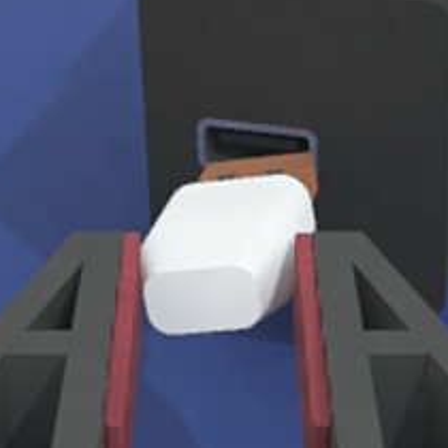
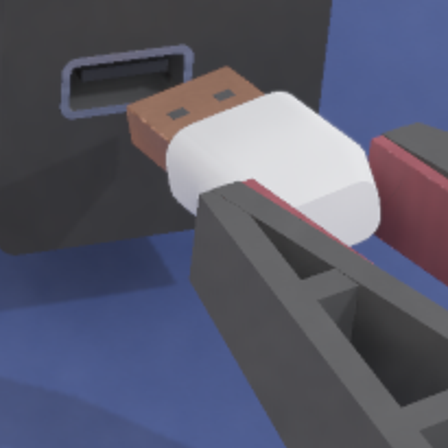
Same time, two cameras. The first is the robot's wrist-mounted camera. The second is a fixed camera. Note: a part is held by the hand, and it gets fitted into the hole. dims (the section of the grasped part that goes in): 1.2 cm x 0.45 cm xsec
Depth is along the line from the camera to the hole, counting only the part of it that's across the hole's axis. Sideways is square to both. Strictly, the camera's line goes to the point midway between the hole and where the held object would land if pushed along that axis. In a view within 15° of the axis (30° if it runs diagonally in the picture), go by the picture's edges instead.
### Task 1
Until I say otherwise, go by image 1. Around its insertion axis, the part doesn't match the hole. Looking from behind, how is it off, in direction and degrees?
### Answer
Counter-clockwise by 10.9°

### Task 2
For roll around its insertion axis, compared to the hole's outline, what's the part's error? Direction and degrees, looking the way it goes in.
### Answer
Counterclockwise 10.9°

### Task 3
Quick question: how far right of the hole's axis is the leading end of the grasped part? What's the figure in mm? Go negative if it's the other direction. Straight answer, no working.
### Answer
2.1

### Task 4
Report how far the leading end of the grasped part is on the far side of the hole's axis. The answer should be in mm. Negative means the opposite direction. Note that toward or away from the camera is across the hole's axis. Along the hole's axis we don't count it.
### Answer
-2.6

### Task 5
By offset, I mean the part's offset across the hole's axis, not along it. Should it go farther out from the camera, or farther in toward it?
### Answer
Farther out from the camera, 2.6 mm.

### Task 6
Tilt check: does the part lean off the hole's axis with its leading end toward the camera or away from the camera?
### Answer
away

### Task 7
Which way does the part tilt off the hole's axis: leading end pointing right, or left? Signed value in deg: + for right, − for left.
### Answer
-1.7

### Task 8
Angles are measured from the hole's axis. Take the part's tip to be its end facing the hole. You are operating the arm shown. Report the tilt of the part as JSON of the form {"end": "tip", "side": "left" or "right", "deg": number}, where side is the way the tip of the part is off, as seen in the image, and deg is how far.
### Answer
{"end": "tip", "side": "left", "deg": 1.7}

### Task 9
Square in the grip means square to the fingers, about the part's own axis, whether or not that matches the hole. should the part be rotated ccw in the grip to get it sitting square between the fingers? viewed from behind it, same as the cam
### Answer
no
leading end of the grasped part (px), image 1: (262, 175)
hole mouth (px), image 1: (256, 150)
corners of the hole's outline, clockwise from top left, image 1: (204, 124), (309, 137), (309, 177), (206, 164)
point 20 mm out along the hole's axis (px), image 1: (203, 237)
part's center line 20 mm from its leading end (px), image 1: (227, 247)
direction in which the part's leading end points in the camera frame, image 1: [0.20, -0.26, 0.94]
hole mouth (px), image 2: (126, 81)
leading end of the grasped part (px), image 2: (179, 104)
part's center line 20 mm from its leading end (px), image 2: (269, 176)
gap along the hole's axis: 7.8 mm
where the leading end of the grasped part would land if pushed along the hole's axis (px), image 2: (154, 67)
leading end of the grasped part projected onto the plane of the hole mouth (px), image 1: (281, 144)

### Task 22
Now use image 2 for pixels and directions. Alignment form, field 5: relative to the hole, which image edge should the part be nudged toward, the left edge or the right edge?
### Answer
Left edge

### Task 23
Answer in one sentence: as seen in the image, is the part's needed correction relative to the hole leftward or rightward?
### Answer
Its needed correction is leftward.
